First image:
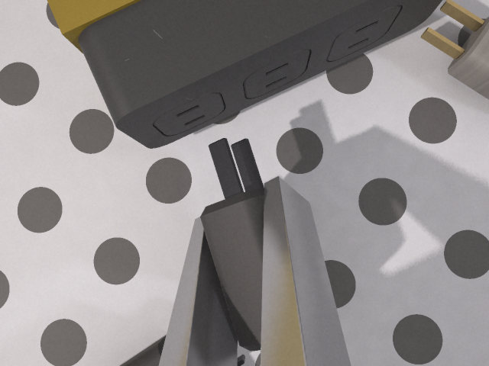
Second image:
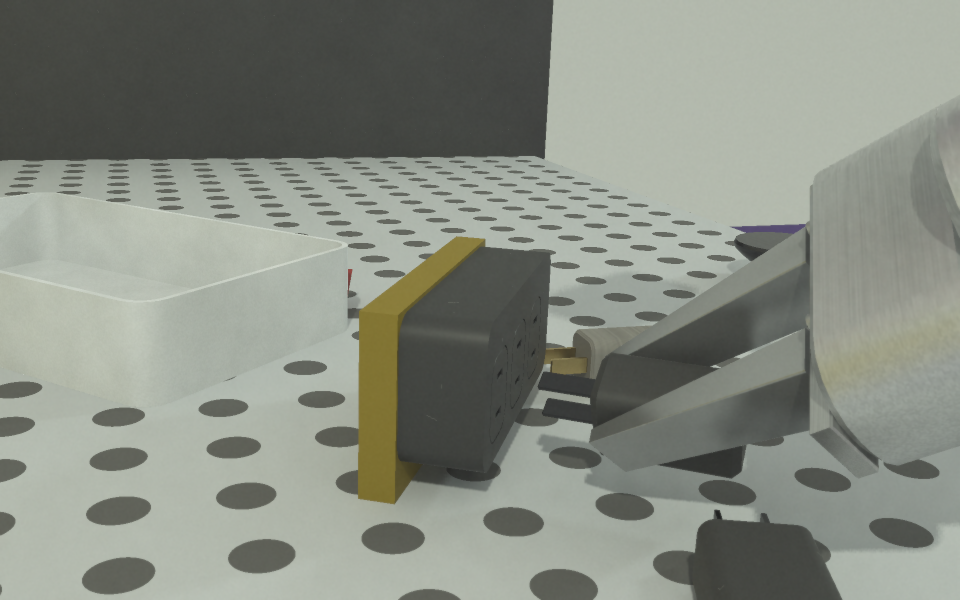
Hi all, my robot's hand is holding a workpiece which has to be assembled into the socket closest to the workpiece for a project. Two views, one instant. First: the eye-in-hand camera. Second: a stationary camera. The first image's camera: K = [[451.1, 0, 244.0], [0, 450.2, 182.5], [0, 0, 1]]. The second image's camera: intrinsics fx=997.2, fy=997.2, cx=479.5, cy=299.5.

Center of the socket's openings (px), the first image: [191, 115]
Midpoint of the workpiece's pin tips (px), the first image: [228, 141]
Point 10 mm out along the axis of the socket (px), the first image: [204, 143]
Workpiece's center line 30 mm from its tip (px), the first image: [257, 231]
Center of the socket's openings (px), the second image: [498, 394]
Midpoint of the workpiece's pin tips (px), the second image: [542, 393]
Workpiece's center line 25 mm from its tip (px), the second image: [621, 406]
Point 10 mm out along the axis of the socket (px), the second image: [530, 398]
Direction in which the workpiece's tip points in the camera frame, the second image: [-0.93, -0.13, 0.33]
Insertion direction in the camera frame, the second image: [-0.97, -0.10, 0.21]
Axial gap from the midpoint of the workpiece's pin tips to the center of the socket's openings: 12.4 mm
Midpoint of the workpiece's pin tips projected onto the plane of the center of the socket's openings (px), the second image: [503, 388]
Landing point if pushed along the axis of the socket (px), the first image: [212, 106]

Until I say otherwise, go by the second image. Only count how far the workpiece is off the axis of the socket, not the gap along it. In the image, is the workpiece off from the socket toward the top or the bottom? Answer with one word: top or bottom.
top

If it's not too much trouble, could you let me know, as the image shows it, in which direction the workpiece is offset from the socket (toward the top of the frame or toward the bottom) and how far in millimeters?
Toward the top of the frame, 1.8 mm

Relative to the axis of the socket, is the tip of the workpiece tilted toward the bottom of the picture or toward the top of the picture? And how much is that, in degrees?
Up, 2 degrees

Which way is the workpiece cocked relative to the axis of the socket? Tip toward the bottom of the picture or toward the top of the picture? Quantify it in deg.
Up, 2 degrees

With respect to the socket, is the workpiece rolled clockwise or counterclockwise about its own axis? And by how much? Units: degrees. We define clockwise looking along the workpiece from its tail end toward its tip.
Counterclockwise, 30 degrees

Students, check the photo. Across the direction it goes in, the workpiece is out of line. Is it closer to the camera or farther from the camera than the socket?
Farther

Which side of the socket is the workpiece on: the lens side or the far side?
the far side

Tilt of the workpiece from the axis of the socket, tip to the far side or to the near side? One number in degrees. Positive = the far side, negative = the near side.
7

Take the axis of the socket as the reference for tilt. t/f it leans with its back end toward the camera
true
